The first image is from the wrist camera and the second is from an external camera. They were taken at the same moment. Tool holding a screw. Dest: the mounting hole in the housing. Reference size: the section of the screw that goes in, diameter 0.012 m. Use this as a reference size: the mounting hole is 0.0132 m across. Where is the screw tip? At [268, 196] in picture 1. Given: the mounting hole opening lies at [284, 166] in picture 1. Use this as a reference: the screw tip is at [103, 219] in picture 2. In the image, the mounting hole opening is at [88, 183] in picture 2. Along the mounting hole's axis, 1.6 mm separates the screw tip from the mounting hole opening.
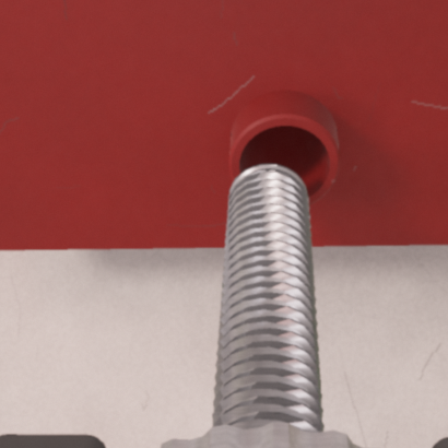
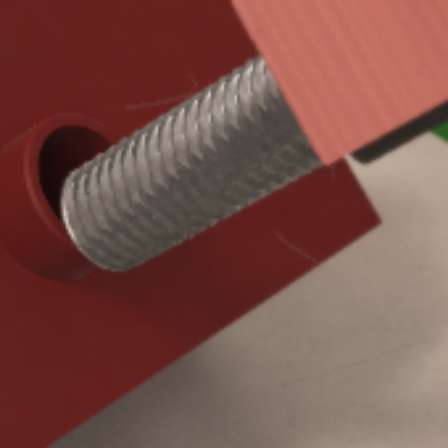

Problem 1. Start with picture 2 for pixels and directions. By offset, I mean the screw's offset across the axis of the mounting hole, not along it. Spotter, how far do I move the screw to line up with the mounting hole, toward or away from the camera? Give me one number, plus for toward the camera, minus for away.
-3 mm

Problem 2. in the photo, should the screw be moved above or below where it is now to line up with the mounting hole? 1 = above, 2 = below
1

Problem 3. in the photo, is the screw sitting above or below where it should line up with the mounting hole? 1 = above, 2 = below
2
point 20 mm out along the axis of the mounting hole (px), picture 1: [286, 254]
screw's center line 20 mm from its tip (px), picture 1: [268, 287]
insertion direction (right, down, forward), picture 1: [0.02, -0.71, 0.70]
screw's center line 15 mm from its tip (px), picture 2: [197, 164]
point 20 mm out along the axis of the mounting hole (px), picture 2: [213, 107]
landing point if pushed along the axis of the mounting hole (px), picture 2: [93, 225]
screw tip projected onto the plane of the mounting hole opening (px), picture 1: [268, 190]
